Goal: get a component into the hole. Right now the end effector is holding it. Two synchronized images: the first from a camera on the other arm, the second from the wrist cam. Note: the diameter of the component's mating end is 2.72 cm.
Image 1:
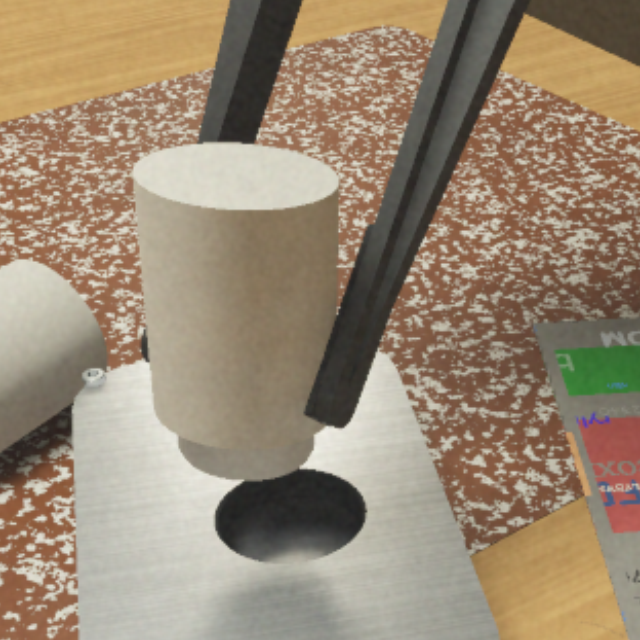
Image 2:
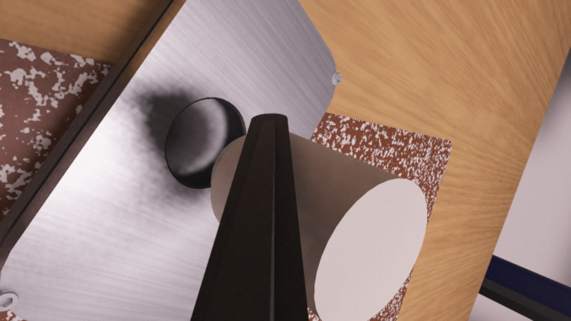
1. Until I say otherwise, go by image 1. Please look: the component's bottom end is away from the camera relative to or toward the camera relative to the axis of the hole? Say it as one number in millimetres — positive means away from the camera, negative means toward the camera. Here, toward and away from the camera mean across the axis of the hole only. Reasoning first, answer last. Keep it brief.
Image 1: tip at (247, 447), hole at (290, 513)
Image 2: tip at (247, 173), hole at (209, 144)
Let g be the gap along the axis, d the offset away from image 1's camera, and s the offset to the right in image 1
s ≈ -6.9 mm
In image 1 it looks 14.2 mm out along the axis: 0.79 g + 0.62 d + 0.01 s = 14.2
In image 2 it looks 3.5 mm across the axis (down is positive): 0.98 d - 0.2 s = 3.5
Solving: g = 16.4 mm, d = 2.2 mm
Final answer: 2.2
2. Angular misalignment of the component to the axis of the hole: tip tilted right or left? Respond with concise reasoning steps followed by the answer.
Tip at (247, 447)
50 mm back along its center line: (238, 195)
If it were straight, that would be at (209, 205)
The difference has a component of 29.8 px right
At about 5.83 px/mm, that's 29.8 / 5.83 = 5.1 mm
Its tail end leans asin(5.1 / 50) = 6° that way, so its tip points left
Final answer: Left
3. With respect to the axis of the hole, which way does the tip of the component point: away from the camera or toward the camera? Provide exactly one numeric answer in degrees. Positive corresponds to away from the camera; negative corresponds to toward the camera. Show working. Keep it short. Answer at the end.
If it were straight, the component would be seen about 55° from end-on
It's seen about 60° from end-on
Its tail end leans 60 - 55 = 5° away from the camera, so its tip points toward the camera
Final answer: -5
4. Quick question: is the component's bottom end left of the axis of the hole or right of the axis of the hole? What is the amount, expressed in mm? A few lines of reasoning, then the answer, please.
Tip at (247, 447), hole at (290, 513)
Gap along the axis ≈ 16.4 mm
Pushed straight in, it lands at (257, 511)
Its miss has a component of 33.0 px left
Scale that way ≈ 4.75 px/mm
Offset = 33.0 / 4.75 = 6.9 mm
Final answer: Left, 6.9 mm
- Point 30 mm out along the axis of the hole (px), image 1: (274, 391)
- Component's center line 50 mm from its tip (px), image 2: (364, 248)
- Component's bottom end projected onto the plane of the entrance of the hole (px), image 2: (218, 159)
